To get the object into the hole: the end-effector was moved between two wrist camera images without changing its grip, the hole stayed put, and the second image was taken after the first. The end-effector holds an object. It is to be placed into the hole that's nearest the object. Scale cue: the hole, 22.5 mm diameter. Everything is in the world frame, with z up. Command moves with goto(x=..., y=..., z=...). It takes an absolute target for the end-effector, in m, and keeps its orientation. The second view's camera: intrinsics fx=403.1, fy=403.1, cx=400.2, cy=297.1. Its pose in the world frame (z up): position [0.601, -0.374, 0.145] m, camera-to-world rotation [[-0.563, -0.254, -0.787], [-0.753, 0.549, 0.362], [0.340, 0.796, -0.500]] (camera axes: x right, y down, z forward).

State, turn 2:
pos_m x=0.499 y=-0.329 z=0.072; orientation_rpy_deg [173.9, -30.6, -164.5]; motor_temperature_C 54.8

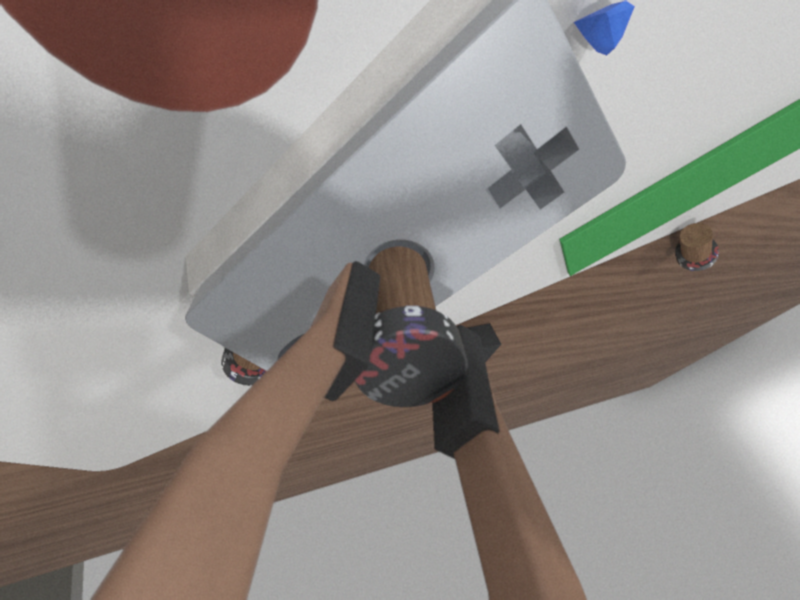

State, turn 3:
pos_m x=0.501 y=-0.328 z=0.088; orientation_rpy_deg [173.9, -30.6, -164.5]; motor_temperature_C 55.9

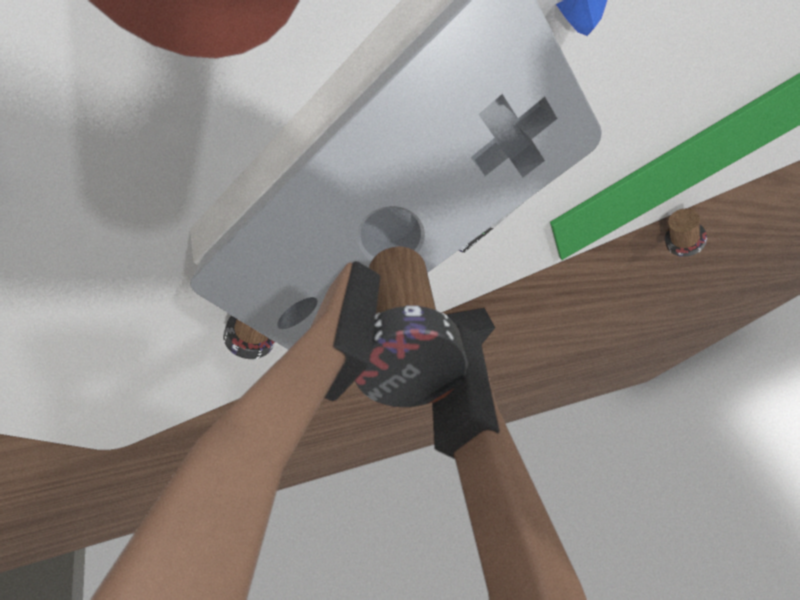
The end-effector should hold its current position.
goto(x=0.501, y=-0.328, z=0.088)
